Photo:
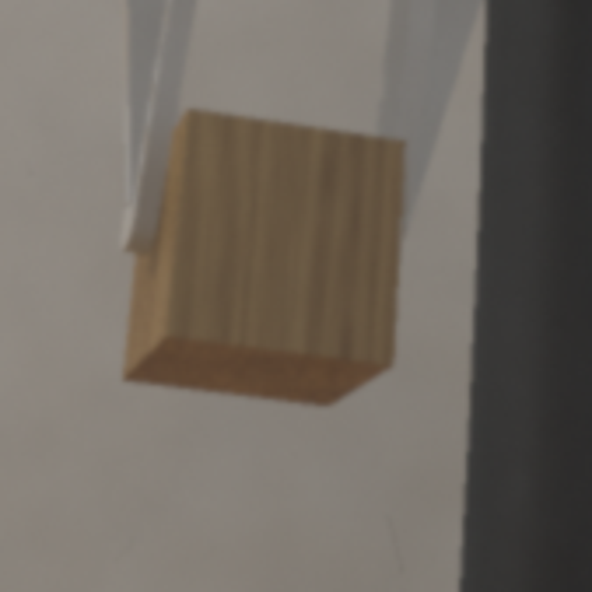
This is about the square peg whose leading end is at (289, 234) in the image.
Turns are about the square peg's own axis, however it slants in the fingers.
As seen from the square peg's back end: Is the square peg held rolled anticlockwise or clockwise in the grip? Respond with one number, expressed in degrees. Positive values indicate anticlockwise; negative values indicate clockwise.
-4
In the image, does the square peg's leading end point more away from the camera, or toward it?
Toward
